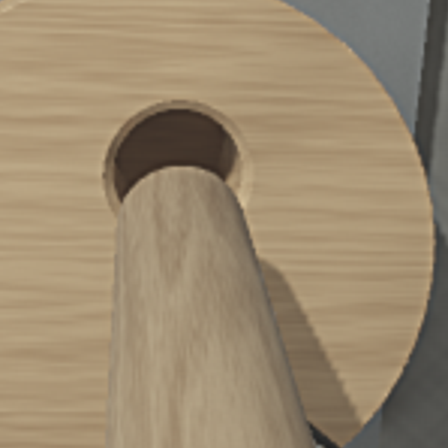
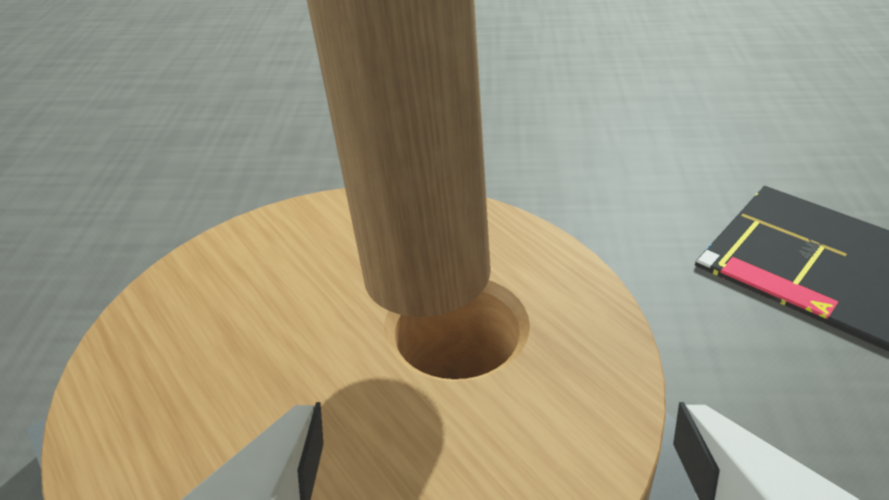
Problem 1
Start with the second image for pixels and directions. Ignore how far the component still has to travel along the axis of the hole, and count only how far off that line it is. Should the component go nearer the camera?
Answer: No
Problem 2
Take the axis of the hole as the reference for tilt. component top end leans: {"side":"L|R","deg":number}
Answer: {"side":"L","deg":2}
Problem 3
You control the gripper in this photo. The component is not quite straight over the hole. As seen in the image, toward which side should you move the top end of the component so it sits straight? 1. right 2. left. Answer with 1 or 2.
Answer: 1
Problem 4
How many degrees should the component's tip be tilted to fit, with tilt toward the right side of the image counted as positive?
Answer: -2°
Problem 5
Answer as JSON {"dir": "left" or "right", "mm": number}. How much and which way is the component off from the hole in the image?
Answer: {"dir": "left", "mm": 5}
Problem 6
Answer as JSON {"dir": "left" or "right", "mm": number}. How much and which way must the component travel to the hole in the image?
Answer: {"dir": "right", "mm": 5}
